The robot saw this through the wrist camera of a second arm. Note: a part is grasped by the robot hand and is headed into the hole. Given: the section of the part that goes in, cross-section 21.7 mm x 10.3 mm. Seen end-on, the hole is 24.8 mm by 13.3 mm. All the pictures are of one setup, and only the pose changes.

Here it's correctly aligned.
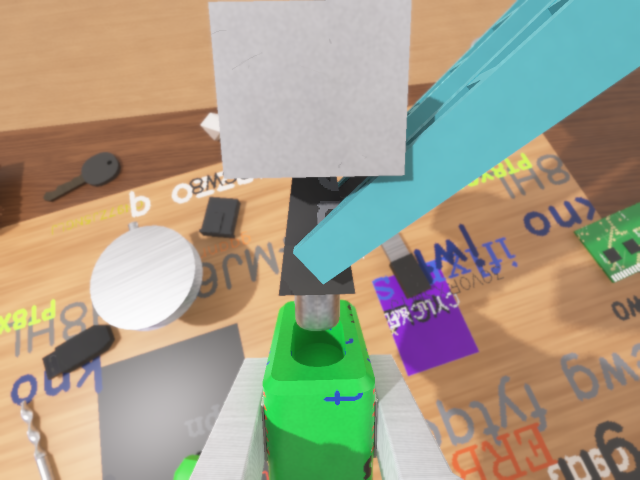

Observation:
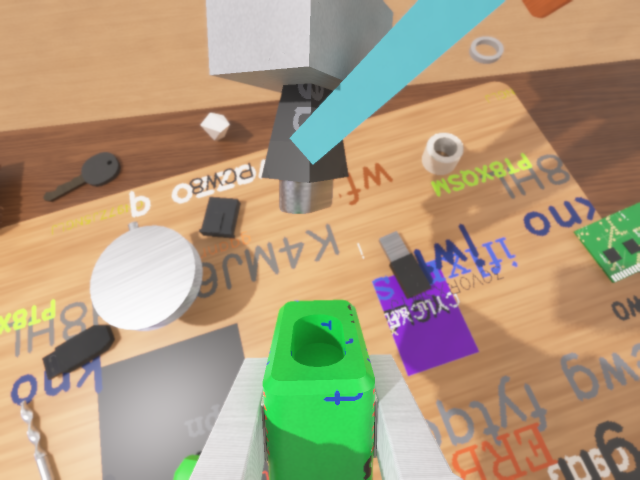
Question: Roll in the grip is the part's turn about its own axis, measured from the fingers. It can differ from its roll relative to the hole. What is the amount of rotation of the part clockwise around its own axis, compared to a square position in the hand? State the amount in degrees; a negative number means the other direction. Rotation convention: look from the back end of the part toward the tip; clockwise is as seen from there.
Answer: 31

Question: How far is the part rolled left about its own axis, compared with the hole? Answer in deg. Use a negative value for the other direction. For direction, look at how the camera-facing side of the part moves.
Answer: 31

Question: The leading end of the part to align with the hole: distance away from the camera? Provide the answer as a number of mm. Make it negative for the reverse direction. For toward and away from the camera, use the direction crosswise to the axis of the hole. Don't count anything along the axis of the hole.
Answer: -25.6
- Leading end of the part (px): [307, 208]
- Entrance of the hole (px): [318, 336]
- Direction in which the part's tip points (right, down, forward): [-0.04, 0.96, 0.28]
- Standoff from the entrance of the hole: 29.1 mm

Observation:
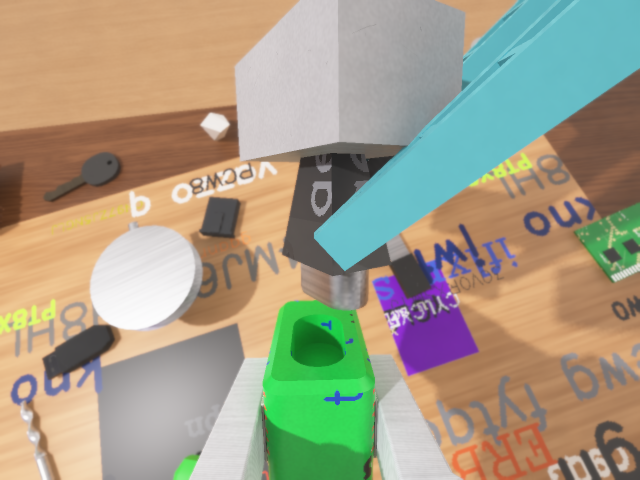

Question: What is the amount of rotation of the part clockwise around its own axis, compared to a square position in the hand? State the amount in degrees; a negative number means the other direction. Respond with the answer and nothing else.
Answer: -30

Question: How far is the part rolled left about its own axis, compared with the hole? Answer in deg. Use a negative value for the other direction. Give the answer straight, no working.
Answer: -30

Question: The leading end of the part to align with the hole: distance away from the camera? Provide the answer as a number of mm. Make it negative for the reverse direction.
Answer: -1.0
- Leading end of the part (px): [332, 295]
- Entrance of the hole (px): [318, 336]
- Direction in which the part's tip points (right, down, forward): [0.02, 0.98, 0.17]
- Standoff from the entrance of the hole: 10.7 mm

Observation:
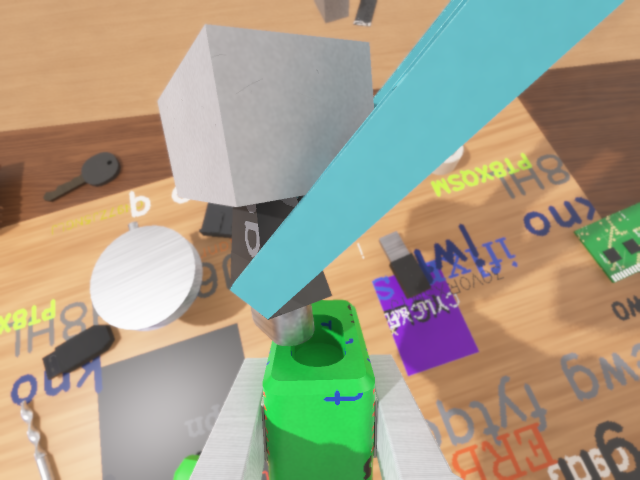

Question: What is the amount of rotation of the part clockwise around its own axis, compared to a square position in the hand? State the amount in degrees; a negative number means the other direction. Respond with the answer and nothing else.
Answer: -32

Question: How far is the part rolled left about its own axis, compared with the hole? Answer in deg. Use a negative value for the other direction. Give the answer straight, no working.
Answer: -32
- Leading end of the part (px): [282, 326]
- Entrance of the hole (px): [318, 336]
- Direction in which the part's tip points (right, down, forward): [0.11, 0.97, 0.23]
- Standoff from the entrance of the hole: 3.4 mm

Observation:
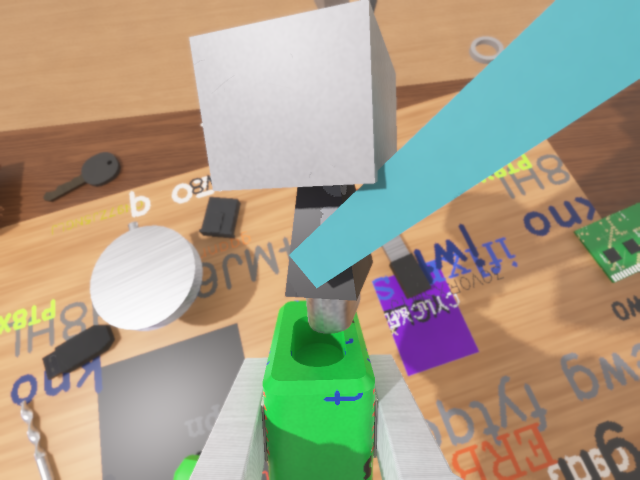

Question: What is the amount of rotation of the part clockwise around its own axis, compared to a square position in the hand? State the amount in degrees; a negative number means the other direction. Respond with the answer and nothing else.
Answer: 0

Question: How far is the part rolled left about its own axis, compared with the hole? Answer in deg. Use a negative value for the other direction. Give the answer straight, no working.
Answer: 18

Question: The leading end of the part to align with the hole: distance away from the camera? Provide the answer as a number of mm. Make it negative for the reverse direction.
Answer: -0.8
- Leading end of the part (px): [336, 312]
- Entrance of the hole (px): [318, 336]
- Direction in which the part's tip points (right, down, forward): [0.08, 0.97, 0.25]
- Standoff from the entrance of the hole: 6.4 mm
